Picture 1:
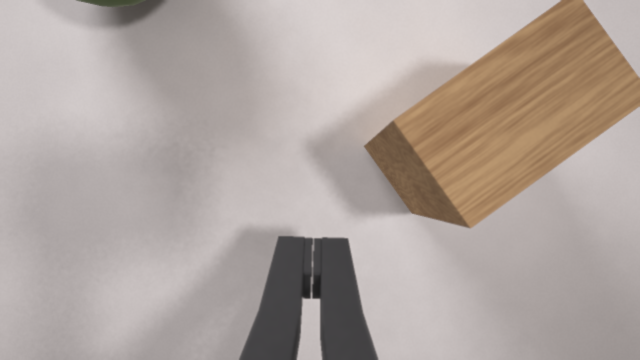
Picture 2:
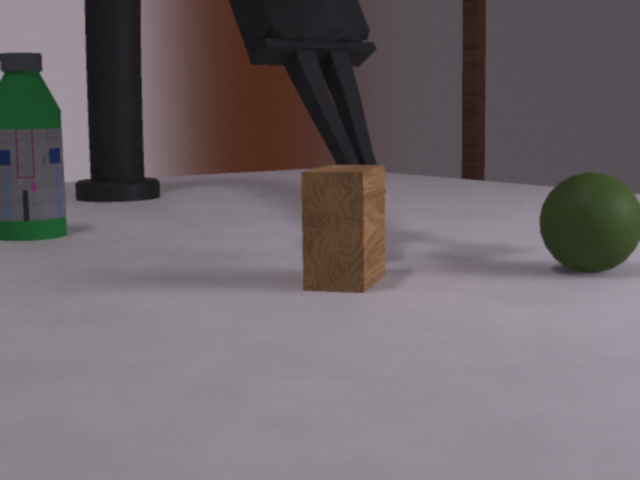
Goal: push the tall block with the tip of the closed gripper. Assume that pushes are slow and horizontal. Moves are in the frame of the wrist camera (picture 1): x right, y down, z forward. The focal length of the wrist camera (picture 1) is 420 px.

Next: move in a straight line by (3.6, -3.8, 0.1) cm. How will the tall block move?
It slides, and turns clockwise by about 15° (seen from above).
